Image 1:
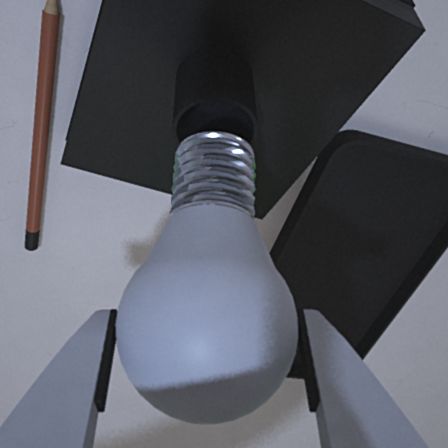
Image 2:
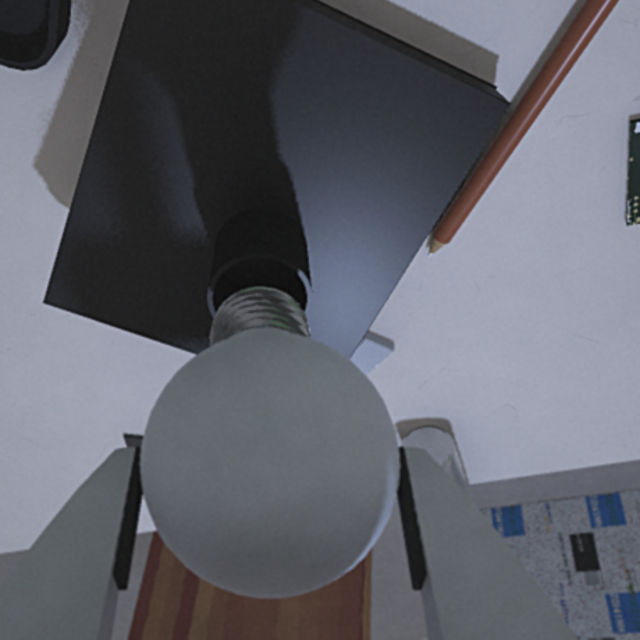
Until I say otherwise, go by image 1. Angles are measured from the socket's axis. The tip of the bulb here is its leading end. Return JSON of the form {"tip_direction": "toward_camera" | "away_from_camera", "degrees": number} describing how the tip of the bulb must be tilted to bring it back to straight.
{"tip_direction": "away_from_camera", "degrees": 9}
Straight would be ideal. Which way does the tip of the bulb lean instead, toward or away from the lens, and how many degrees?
Toward the lens, 9°
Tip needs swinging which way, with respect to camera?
Away from the camera.
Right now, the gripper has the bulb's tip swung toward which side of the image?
Right
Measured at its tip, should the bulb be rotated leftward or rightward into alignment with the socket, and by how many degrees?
Leftward, 3°
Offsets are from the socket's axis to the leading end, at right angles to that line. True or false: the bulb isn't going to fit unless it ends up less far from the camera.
False
